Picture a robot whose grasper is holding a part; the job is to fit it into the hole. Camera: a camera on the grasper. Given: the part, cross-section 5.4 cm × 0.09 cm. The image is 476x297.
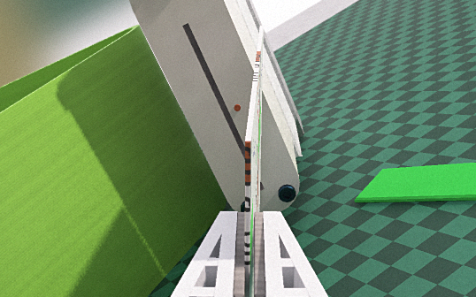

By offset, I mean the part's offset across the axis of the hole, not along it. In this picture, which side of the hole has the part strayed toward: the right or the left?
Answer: It has strayed toward the right.

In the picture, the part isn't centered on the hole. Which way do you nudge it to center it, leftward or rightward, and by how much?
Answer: Leftward, 10.2 mm

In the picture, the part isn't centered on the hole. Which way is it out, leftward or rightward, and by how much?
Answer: Rightward, 10.2 mm

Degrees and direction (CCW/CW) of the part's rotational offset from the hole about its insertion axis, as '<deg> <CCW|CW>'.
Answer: 24.1 CW

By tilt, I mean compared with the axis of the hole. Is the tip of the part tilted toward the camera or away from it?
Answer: toward

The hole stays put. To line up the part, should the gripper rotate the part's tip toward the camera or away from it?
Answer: Rotate the tip 2.6° away from the camera.

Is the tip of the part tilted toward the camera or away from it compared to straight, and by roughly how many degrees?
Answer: Toward the camera, 2.6°

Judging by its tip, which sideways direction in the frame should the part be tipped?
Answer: Left

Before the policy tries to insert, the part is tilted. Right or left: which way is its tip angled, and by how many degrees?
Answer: Right, 1.9 degrees

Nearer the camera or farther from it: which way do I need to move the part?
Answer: Nearer the camera.

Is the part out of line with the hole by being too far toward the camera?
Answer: No
